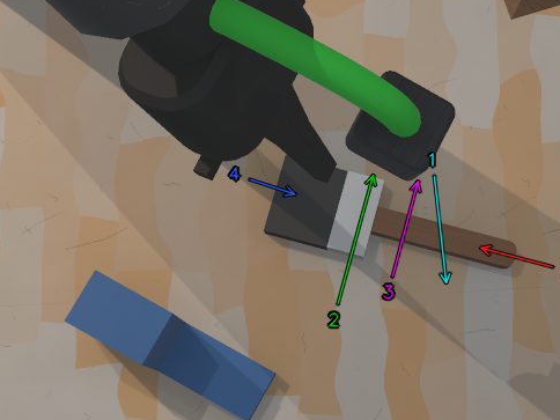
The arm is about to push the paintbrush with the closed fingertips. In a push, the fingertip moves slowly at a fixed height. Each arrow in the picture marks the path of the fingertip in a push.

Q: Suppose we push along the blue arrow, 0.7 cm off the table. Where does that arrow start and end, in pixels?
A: From [249, 179] to [294, 194]

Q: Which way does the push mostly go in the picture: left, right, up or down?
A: right

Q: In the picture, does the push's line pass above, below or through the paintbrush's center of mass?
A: Through it

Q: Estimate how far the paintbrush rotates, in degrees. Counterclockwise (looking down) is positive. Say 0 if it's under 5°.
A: 0
